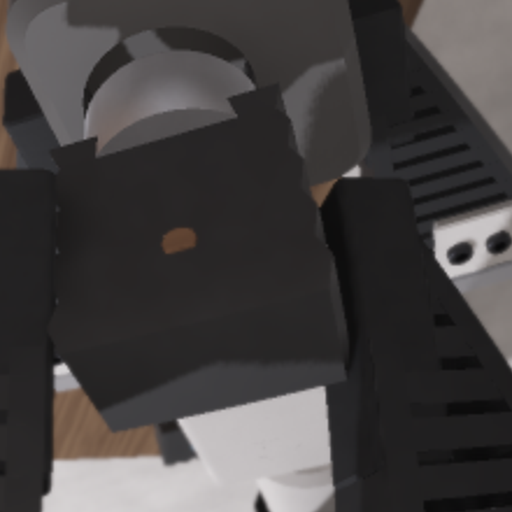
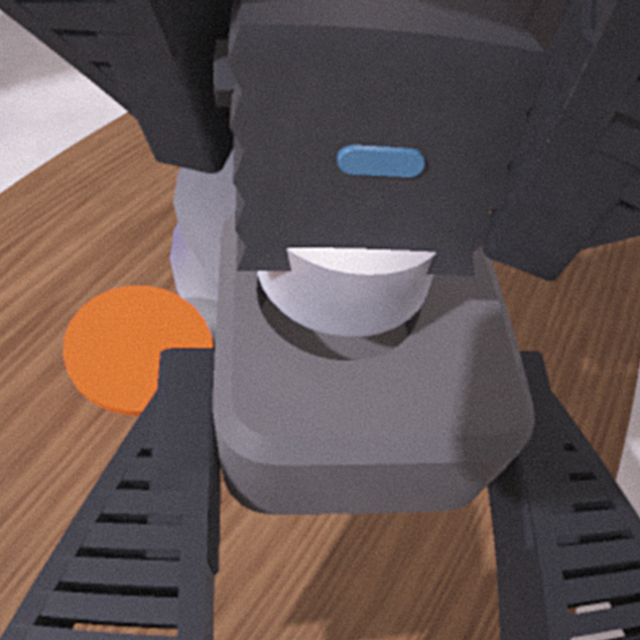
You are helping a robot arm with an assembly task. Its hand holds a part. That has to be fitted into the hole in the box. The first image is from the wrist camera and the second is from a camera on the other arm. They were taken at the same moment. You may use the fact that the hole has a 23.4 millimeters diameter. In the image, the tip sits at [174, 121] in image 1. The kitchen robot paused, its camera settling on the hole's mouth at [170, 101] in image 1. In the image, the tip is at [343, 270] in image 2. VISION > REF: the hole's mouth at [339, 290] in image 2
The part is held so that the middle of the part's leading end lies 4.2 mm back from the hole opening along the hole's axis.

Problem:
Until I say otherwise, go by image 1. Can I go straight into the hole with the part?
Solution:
Yes. It's lined up and straight, so push it straight in.
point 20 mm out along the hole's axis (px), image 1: [188, 207]
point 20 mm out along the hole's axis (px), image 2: [358, 179]
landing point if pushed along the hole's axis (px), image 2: [339, 290]
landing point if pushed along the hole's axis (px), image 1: [170, 101]
